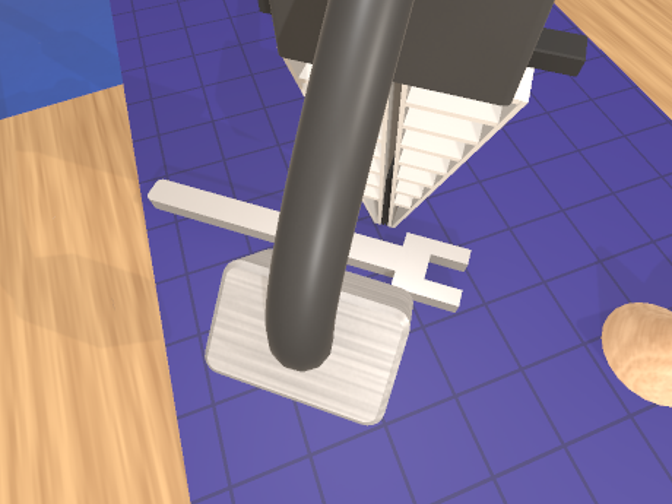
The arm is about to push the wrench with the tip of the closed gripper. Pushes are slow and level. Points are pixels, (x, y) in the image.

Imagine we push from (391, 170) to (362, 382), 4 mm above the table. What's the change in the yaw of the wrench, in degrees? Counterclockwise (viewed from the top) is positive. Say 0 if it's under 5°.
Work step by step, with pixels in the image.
In the image, it goes mostly down.
The center of mass is at (314, 238).
The push's line passes right of the center of mass.
Pushing down, right of the center of mass, turns it clockwise.
Answer: -44
